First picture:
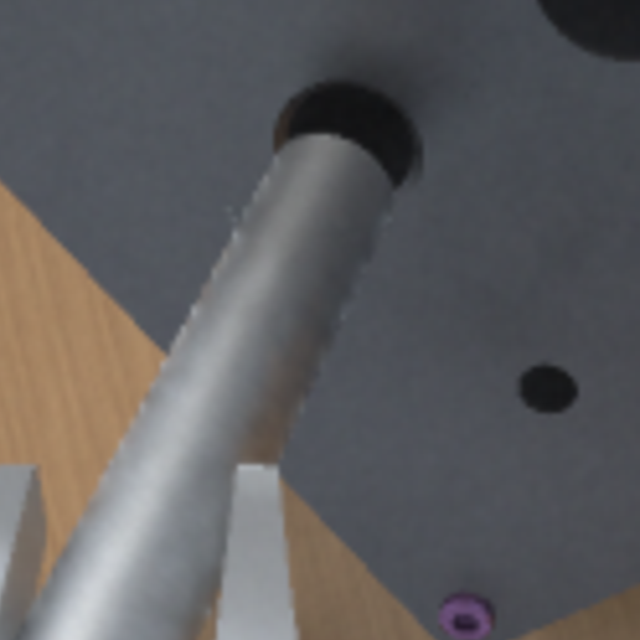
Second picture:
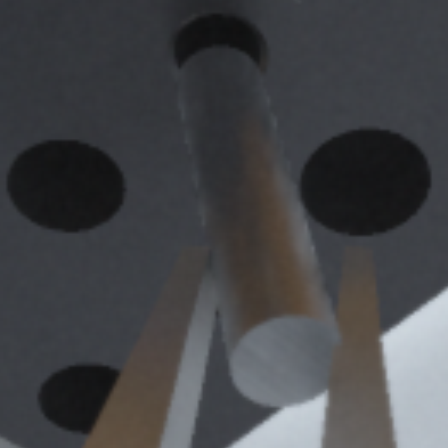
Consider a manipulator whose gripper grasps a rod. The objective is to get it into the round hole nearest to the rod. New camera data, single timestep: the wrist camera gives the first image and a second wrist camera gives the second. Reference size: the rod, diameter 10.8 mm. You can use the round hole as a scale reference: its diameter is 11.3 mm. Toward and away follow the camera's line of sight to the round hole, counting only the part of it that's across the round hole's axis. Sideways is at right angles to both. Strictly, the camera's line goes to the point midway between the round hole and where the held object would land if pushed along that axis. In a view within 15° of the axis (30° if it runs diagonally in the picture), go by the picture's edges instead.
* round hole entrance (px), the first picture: (348, 150)
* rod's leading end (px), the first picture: (331, 190)
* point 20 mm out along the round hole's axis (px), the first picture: (296, 277)
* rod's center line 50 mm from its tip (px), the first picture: (117, 621)
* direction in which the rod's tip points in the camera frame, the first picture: [0.25, -0.71, 0.66]
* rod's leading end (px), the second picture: (220, 85)
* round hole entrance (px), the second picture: (217, 56)
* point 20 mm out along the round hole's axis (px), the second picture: (224, 142)
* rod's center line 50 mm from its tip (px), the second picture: (276, 314)
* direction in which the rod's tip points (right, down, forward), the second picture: [-0.26, -0.59, 0.76]
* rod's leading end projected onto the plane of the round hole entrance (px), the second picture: (218, 57)
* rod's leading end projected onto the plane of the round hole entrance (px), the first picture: (348, 149)

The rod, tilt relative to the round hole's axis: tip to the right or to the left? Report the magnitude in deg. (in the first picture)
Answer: right, 3 degrees

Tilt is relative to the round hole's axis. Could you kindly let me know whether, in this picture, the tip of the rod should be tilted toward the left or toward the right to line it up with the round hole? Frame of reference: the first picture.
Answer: The tip should be tilted toward the left.

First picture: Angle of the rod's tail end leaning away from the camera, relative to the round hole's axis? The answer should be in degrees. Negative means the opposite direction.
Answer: 6

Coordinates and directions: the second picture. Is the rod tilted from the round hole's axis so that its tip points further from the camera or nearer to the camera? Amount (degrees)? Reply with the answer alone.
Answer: further, 5 degrees

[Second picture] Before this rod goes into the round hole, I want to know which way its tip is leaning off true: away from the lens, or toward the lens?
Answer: Away from the lens
